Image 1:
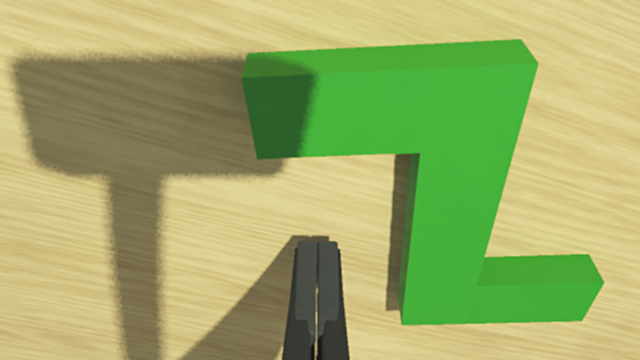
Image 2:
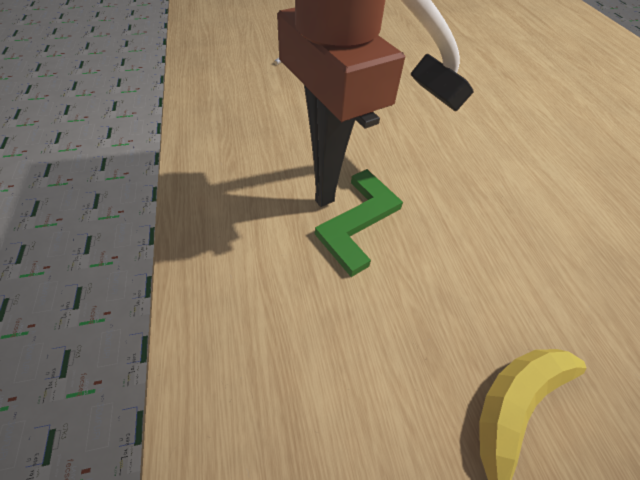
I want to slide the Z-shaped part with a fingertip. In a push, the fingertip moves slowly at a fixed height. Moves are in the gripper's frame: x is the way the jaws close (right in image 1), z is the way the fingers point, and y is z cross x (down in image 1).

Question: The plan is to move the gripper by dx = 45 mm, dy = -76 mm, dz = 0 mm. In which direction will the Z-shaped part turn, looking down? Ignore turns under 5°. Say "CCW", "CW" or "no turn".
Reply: CW

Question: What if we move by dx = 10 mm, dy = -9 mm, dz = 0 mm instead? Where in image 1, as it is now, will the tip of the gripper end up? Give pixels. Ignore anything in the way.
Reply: (352, 240)
